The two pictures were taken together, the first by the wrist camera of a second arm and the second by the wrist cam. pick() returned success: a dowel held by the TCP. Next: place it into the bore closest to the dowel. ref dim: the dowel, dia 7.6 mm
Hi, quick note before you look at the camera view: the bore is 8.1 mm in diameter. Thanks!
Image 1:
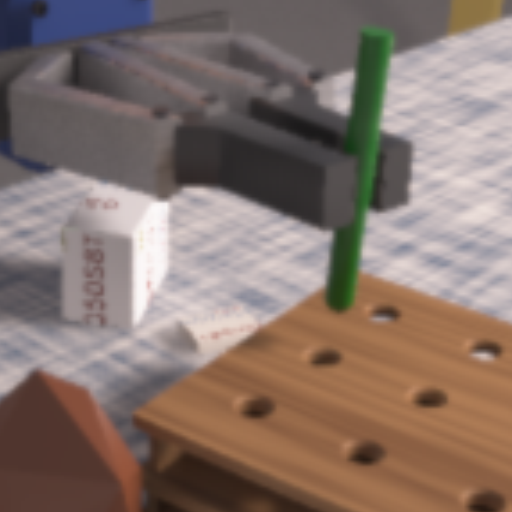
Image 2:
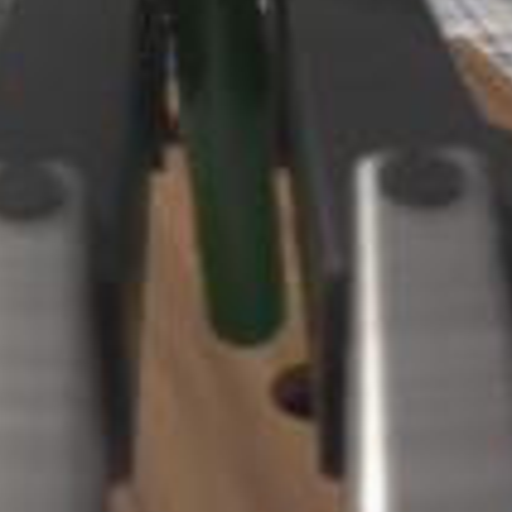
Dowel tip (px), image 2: (248,339)
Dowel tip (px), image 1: (337,311)
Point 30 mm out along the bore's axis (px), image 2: (323,127)
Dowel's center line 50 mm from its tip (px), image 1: (366,111)
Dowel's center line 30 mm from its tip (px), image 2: (219,54)
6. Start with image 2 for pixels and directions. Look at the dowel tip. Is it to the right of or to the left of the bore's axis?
Left
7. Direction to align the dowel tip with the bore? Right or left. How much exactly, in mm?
Right, 6.5 mm
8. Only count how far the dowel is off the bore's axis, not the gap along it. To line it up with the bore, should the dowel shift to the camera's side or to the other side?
the other side
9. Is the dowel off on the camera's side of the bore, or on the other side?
the camera's side
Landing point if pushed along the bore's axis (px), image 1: (334,343)
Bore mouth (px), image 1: (322,356)
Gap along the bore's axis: 9.0 mm
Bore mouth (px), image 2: (318,390)
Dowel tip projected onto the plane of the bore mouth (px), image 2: (249,411)
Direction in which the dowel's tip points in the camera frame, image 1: [-0.10, 0.88, 0.46]
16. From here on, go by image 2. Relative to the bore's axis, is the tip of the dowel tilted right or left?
Right
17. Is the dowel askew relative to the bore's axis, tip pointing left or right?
Right
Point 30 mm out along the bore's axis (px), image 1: (332,243)
